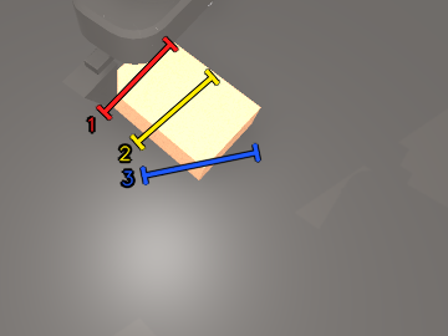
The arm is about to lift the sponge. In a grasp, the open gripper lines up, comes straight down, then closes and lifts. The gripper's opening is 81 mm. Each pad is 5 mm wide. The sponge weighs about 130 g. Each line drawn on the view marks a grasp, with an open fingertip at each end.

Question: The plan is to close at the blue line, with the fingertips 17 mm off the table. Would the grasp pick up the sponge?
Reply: No
